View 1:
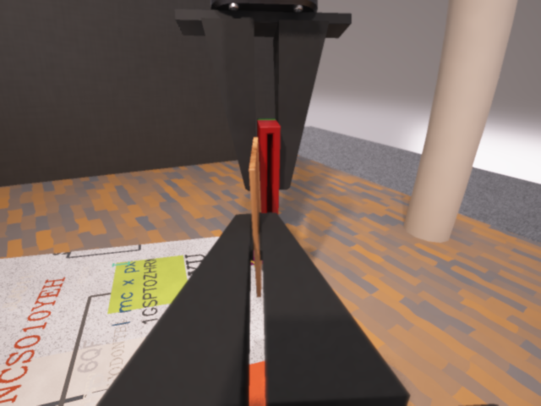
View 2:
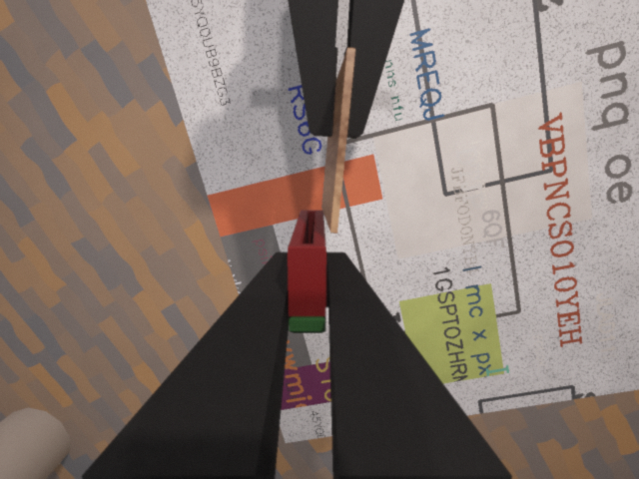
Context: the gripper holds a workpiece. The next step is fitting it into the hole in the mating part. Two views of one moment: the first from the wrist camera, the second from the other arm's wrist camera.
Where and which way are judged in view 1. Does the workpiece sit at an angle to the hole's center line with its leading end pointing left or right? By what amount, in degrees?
right, 5°
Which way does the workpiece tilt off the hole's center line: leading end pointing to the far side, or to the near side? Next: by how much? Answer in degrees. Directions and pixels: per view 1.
0°
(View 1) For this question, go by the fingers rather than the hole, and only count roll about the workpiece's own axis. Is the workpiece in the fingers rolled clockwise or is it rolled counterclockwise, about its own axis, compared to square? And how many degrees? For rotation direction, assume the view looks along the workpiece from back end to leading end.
0°
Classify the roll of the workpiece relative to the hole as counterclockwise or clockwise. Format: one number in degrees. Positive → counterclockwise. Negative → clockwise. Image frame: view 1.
2
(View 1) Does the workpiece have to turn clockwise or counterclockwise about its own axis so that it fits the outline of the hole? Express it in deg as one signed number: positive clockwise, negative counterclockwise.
2
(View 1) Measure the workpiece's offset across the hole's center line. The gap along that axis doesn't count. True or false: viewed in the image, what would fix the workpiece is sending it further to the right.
True
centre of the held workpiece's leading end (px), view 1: (258, 192)
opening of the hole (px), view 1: (269, 189)
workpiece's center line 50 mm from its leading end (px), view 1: (255, 239)
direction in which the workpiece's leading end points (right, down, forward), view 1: [-0.02, -0.43, 0.90]
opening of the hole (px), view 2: (310, 223)
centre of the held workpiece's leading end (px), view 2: (327, 217)
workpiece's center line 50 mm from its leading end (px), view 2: (340, 77)
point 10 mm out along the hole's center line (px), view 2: (309, 197)
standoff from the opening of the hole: 2.2 mm
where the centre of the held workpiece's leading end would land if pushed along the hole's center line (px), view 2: (327, 223)
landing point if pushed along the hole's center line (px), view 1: (258, 190)
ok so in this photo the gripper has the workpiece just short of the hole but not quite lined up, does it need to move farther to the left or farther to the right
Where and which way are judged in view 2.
farther to the left
